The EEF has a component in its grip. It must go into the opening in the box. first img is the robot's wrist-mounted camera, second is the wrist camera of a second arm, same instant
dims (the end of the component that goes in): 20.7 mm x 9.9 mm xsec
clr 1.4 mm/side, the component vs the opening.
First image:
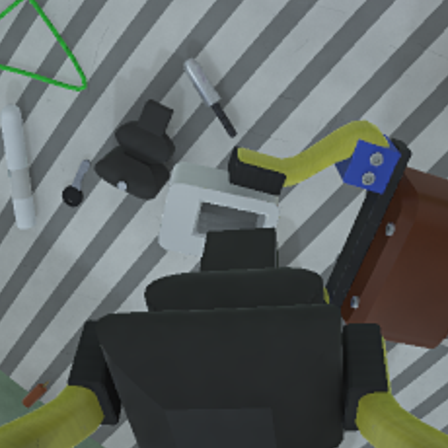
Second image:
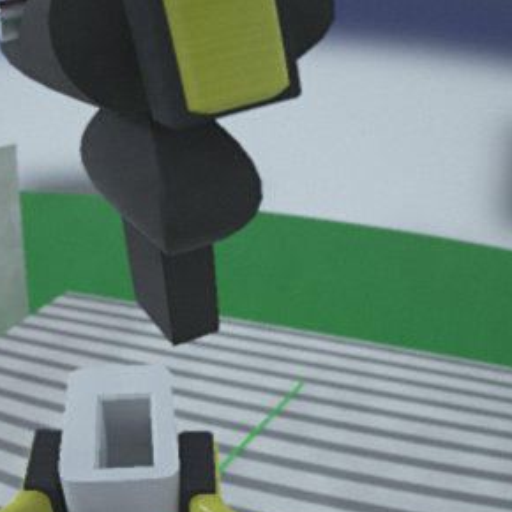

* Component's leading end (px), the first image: (243, 242)
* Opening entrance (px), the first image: (230, 225)
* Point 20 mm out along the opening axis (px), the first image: (230, 253)
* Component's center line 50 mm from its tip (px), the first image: (230, 359)
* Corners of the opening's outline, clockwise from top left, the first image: (202, 202), (266, 216), (257, 246), (194, 233)
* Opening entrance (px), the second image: (125, 428)
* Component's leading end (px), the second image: (175, 316)
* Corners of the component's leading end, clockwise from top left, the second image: (137, 303), (177, 291), (218, 331), (173, 346)
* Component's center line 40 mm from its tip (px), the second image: (150, 122)
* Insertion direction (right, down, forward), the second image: [0.00, 0.81, 0.59]
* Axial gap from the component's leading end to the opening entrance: 33 mm
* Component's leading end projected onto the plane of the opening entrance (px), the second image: (176, 429)
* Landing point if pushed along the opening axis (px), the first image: (242, 196)

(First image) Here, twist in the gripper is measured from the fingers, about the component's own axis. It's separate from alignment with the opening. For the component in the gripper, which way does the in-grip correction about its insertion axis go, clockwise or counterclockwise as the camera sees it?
clockwise

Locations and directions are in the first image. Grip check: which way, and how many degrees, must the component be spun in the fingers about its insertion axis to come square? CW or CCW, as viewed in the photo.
CW 4°

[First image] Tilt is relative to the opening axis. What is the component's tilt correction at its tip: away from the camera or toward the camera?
The tip needs 5° away from the camera.

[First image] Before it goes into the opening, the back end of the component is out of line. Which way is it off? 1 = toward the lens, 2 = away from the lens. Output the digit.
2

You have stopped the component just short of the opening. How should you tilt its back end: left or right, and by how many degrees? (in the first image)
Right, 4°

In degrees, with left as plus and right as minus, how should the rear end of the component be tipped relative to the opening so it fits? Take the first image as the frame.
-4°

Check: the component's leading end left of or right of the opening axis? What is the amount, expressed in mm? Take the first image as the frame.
Right, 4 mm

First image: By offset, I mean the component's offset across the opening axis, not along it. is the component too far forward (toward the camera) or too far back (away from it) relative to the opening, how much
too far forward, 12 mm

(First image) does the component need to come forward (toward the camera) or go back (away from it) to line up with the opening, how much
back, 12 mm

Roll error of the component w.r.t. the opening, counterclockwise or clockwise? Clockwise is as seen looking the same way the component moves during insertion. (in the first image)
Counterclockwise

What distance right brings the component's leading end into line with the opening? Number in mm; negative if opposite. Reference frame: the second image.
-12

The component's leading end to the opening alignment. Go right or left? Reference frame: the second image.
Left

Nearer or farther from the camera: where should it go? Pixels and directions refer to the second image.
farther

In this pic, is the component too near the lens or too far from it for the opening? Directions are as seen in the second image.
Too near
